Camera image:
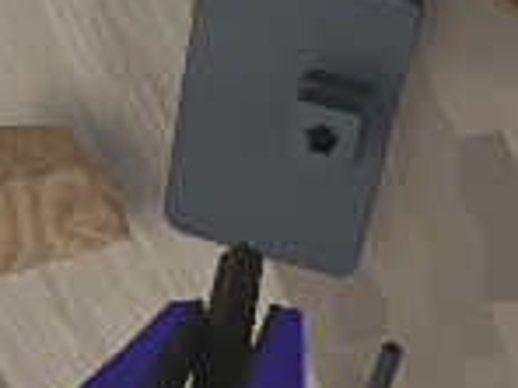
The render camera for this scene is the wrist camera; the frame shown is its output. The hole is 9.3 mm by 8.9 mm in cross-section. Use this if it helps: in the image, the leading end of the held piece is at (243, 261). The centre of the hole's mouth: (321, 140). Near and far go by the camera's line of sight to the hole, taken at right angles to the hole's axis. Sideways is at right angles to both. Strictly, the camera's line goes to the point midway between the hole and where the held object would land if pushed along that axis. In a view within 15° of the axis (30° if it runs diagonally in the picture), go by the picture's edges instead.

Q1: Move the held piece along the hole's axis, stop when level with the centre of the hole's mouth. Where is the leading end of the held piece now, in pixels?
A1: (329, 103)
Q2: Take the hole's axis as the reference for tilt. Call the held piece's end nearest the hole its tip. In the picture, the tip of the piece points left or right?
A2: left
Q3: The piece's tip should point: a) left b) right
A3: b
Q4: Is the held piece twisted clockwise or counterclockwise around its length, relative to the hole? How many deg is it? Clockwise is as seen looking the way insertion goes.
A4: Can't tell exactly from this view: probably between 5° counterclockwise and 37° counterclockwise. I'd look again from closer, or from another side.
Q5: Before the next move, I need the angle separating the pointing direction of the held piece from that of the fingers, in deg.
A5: 9
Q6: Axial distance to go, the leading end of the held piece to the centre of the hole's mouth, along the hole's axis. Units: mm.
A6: 86.1 mm
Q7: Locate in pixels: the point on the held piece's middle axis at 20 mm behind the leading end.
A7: (230, 331)
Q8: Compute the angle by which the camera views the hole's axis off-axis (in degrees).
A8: 24
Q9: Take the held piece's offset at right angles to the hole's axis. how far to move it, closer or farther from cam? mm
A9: farther, 10.6 mm
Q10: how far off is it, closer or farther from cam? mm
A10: closer, 10.6 mm
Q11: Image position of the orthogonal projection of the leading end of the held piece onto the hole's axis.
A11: (235, 311)
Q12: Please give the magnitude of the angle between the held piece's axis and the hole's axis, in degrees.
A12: 9
